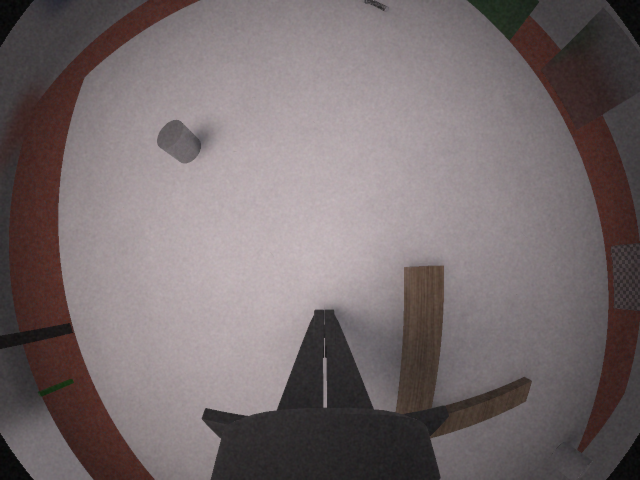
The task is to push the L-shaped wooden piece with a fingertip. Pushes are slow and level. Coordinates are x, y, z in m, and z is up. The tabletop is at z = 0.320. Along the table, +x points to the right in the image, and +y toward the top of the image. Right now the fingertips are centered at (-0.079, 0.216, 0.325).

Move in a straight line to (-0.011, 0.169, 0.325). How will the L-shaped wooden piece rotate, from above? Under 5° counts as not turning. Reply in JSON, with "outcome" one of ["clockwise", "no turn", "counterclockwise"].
{"outcome": "no turn"}

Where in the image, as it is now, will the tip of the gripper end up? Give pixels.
(423, 375)

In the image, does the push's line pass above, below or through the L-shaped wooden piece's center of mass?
Through it
